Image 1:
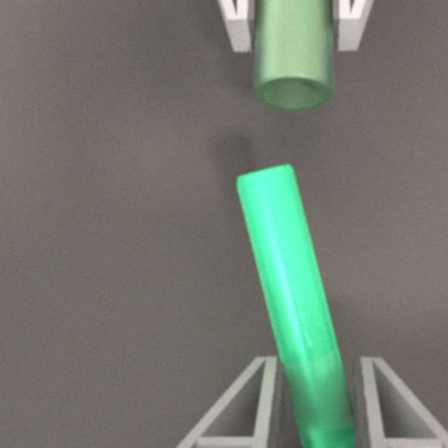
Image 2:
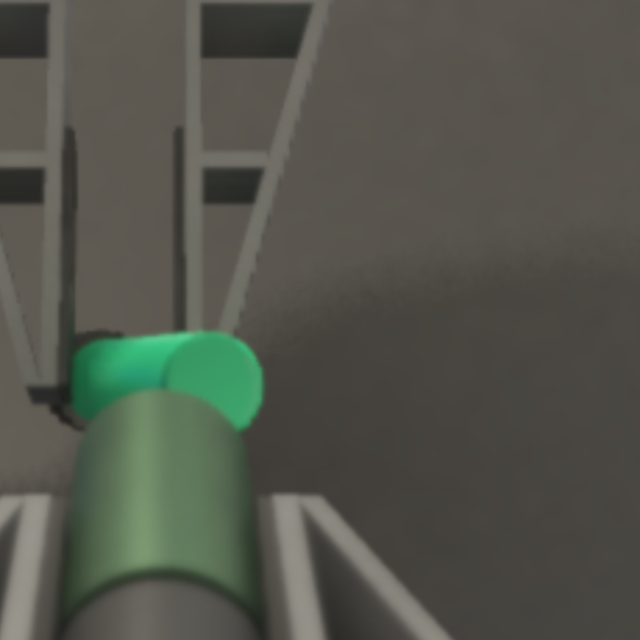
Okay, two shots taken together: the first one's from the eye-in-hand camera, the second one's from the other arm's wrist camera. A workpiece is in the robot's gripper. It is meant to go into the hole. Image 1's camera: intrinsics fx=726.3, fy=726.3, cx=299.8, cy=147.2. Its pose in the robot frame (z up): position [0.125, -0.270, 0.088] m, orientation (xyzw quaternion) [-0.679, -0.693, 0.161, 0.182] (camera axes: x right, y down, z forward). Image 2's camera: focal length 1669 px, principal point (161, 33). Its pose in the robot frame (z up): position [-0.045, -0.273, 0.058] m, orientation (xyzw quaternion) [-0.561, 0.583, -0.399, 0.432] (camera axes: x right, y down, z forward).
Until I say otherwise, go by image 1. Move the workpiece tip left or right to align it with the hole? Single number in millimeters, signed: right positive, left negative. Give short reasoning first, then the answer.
Tip at (263, 171), hole at (293, 95)
Gap along the axis ≈ 13.1 mm
Pushed straight in, it lands at (265, 95)
Its miss has a component of 27.5 px left
Scale that way ≈ 6.28 px/mm
Offset = 27.5 / 6.28 = 4.4 mm
Final answer: 4.4
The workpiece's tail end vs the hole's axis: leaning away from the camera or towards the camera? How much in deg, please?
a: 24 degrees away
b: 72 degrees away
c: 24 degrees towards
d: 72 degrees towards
a
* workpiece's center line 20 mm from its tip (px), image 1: (295, 298)
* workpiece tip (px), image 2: (215, 386)
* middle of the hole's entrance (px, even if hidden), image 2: (161, 466)
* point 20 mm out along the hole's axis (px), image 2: (161, 352)
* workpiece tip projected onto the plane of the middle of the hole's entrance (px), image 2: (220, 465)
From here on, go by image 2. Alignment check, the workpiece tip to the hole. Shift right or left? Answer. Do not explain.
left
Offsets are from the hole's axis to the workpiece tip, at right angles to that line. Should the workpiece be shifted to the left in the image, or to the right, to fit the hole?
It should be shifted to the left.
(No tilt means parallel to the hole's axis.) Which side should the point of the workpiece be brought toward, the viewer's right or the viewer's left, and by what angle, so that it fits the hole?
The viewer's left, 15°
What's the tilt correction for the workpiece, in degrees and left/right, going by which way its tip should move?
15° left
